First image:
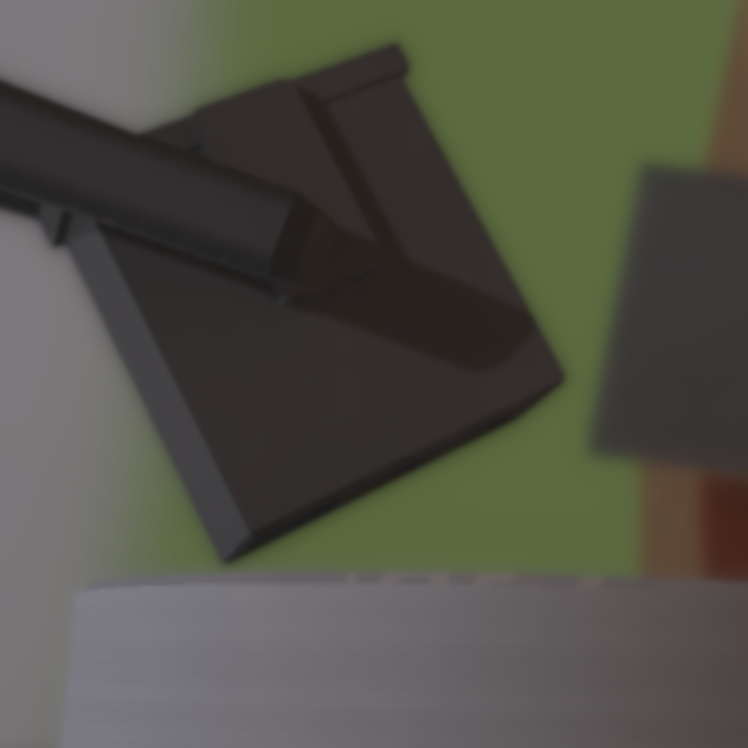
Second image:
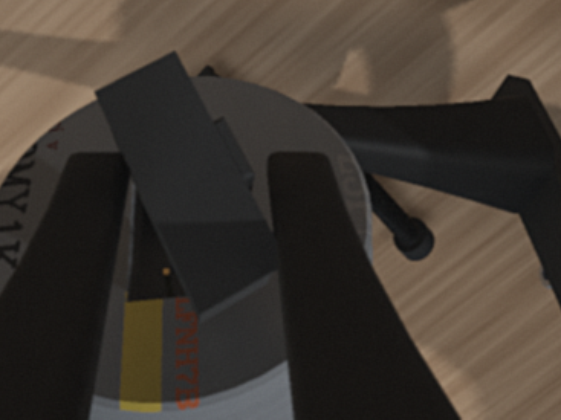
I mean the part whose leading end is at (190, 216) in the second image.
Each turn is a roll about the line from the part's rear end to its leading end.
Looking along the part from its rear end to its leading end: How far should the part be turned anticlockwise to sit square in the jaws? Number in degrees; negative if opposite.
-28
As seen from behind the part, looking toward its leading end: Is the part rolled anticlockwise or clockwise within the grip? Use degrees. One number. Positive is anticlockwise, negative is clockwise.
28
